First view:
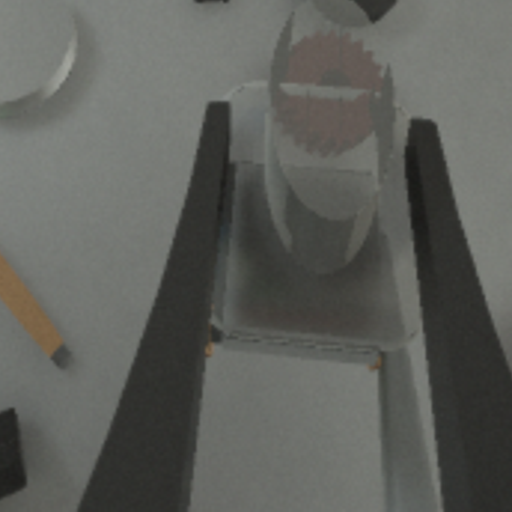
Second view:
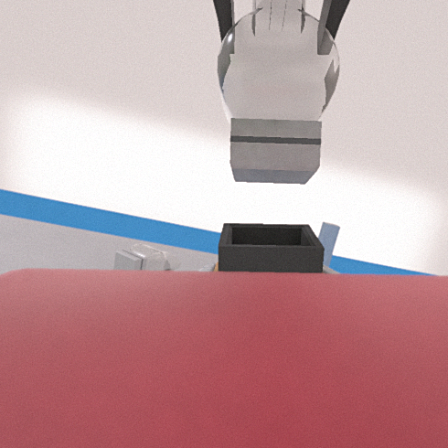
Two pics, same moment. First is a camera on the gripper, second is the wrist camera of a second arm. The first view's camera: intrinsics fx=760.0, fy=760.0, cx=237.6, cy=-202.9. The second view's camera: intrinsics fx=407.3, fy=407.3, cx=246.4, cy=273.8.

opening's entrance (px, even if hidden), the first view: (295, 252)
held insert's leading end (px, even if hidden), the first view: (299, 275)
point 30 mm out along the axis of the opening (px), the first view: (301, 241)
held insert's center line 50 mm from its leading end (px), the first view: (319, 160)
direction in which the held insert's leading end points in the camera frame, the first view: [-0.02, 0.78, 0.63]
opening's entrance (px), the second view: (268, 234)
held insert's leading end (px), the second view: (272, 177)
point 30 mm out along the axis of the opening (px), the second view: (271, 153)
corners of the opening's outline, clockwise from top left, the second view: (231, 224), (301, 225), (312, 245), (228, 243)
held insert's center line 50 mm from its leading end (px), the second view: (277, 32)
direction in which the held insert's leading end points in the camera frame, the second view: [-0.04, 1.00, 0.06]
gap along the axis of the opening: 22 mm
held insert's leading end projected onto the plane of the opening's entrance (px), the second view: (269, 237)
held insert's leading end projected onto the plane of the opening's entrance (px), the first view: (295, 280)
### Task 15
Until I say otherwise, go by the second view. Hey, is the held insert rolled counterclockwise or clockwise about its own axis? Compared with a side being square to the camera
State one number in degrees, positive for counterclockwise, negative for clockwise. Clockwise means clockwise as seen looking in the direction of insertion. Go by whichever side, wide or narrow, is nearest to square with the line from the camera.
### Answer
2.6
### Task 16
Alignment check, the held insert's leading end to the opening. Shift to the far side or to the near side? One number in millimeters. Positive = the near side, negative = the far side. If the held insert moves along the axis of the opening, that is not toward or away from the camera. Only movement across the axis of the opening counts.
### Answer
-5
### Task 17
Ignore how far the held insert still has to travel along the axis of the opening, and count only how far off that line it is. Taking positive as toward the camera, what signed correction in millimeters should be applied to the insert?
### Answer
-5 mm
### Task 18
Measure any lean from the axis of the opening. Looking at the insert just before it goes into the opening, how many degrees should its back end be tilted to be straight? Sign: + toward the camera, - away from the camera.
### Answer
+16.3°
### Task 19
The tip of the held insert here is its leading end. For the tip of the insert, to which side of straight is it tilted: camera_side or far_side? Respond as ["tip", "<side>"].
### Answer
["tip", "camera_side"]
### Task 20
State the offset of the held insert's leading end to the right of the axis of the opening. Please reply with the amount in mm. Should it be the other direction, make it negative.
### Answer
0
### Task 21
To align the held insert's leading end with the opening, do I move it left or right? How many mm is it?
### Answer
0 mm
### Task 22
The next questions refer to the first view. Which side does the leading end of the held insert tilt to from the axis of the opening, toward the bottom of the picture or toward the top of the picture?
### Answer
down
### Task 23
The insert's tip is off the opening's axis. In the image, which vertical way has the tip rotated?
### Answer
Down
